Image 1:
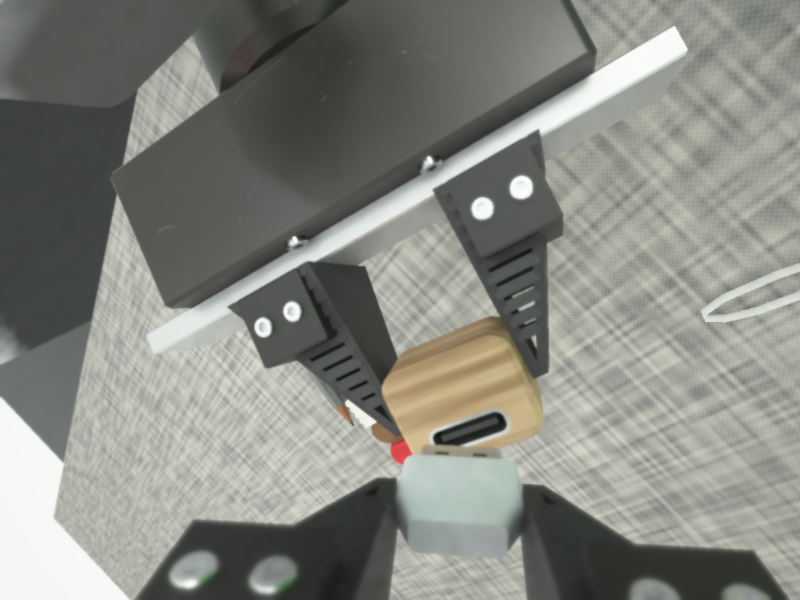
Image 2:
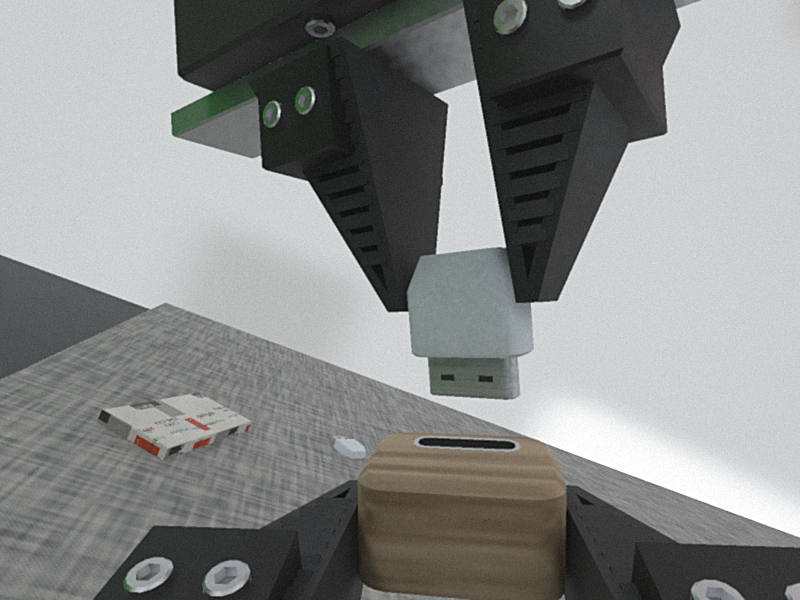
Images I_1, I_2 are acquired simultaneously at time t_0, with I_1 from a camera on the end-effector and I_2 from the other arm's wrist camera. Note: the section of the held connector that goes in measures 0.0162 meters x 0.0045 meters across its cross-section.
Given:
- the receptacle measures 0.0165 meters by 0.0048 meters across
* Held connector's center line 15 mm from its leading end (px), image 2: (467, 307)
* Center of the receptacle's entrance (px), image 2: (466, 443)
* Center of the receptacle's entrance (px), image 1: (469, 431)
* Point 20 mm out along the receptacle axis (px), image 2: (466, 327)
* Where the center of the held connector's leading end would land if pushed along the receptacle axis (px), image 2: (473, 443)

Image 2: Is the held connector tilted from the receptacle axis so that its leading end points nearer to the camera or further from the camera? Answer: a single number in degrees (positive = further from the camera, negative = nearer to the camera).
-1

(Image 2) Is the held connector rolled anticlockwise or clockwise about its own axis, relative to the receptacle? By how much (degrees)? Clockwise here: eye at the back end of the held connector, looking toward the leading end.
Clockwise, 26°
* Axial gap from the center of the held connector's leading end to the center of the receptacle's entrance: 8.4 mm

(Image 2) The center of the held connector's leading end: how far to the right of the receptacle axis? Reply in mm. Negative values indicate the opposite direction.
1.2

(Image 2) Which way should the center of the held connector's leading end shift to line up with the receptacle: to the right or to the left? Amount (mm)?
Left, 1.2 mm
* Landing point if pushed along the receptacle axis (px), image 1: (464, 434)

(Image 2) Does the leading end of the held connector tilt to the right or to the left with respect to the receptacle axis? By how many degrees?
Right, 4°

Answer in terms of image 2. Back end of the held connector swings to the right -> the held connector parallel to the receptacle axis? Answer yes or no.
Yes
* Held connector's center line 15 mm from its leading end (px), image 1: (458, 501)
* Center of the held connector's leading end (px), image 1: (461, 455)
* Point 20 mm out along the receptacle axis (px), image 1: (459, 486)
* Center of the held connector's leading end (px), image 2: (473, 395)
